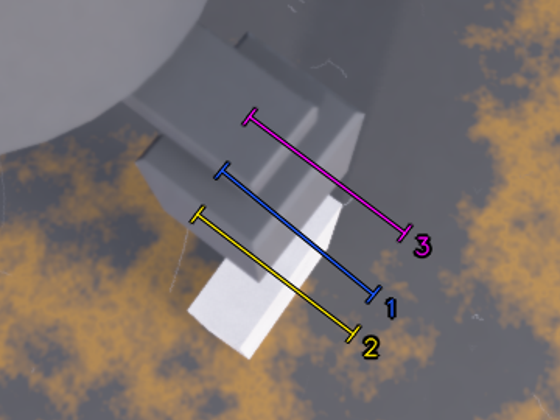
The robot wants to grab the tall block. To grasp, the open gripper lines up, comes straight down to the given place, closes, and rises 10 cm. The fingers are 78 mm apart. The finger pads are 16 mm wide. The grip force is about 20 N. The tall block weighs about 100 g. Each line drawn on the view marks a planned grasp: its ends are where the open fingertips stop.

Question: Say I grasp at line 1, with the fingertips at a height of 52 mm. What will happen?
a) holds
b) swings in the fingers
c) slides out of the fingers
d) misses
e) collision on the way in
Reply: a
